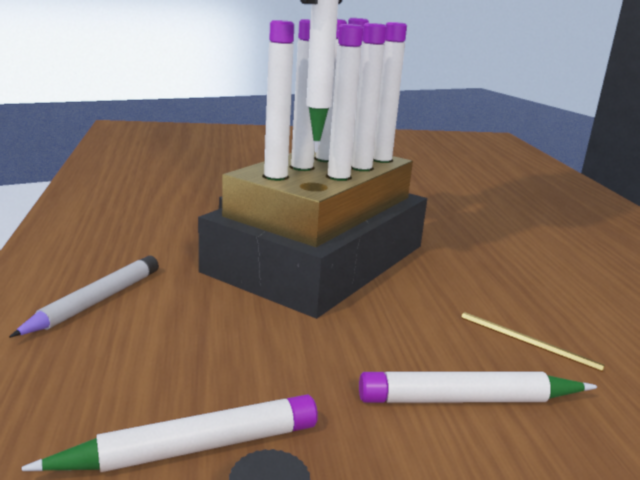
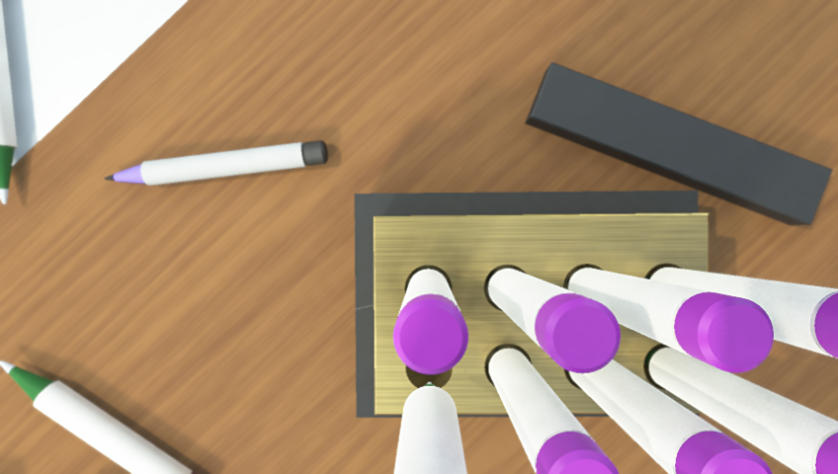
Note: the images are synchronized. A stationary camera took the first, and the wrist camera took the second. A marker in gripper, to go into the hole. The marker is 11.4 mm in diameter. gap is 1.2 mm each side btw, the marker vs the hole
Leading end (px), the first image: x=316, y=152
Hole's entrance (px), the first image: x=313, y=186
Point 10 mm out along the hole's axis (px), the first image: x=315, y=166
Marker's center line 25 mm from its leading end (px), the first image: x=319, y=98
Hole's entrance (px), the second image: x=429, y=367
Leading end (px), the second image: x=429, y=384
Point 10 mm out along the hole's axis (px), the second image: x=429, y=376
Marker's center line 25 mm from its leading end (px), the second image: x=430, y=417
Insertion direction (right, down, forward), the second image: [0.01, 0.00, 1.00]
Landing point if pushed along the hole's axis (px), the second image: x=429, y=367
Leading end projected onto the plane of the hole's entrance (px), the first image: x=313, y=186
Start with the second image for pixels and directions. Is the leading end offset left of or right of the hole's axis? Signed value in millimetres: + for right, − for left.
0
